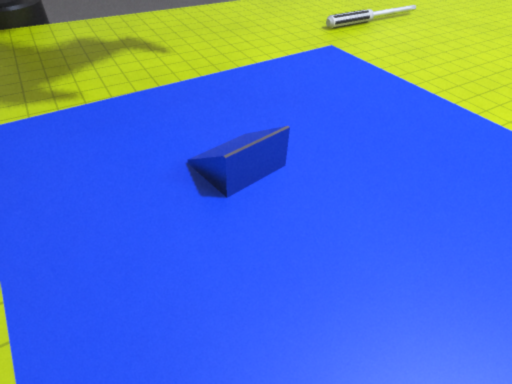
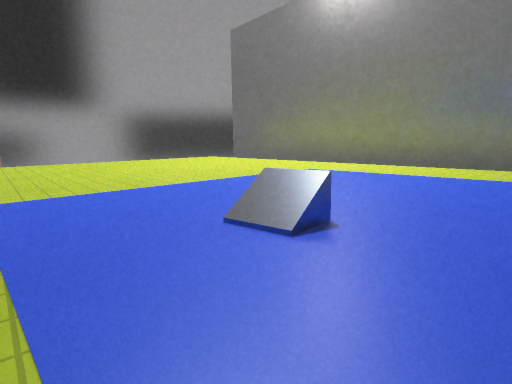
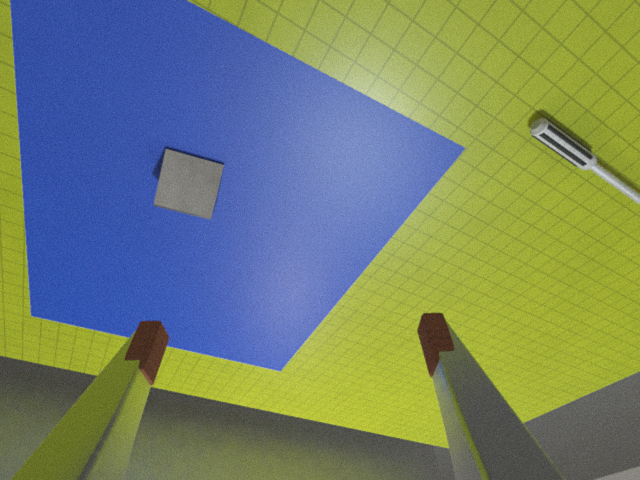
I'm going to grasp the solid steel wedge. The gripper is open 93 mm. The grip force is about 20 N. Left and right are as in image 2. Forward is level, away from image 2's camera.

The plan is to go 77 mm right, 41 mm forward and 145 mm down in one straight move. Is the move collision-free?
Yes.
